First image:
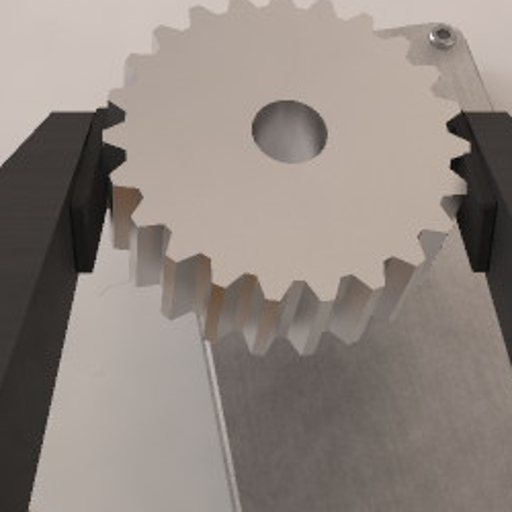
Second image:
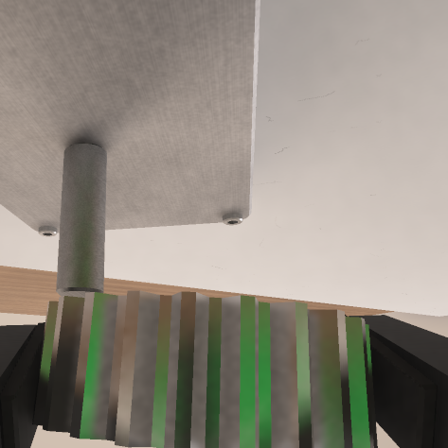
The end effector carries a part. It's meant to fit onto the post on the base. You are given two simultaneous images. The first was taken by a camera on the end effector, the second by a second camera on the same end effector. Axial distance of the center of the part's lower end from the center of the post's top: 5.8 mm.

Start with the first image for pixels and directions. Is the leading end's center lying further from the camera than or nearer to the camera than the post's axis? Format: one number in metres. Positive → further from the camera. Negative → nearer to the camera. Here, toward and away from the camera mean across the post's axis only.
-0.013
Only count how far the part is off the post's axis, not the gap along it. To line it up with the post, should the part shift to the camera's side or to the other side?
the other side
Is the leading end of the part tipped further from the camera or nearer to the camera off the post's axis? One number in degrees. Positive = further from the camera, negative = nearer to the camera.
-2
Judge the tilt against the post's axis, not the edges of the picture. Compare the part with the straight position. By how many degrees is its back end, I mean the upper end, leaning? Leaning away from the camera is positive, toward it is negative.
+2°
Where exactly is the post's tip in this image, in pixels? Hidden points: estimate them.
(403, 172)
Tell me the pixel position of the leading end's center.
(274, 196)
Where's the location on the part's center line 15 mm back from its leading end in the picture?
(286, 143)
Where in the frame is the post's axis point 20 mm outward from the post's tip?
(423, 103)
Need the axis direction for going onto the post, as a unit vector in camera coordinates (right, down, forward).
[-0.05, 0.57, 0.82]
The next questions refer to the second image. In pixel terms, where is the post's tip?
(79, 295)
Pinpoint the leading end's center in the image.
(199, 320)
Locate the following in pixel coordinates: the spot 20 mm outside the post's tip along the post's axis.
(75, 405)
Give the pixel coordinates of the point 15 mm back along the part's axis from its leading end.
(196, 412)
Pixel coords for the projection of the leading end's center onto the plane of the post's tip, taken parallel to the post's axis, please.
(198, 286)
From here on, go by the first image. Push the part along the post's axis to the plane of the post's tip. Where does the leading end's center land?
(272, 214)
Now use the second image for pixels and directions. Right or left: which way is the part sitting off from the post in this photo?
right
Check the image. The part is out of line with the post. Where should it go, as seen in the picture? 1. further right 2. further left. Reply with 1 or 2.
2
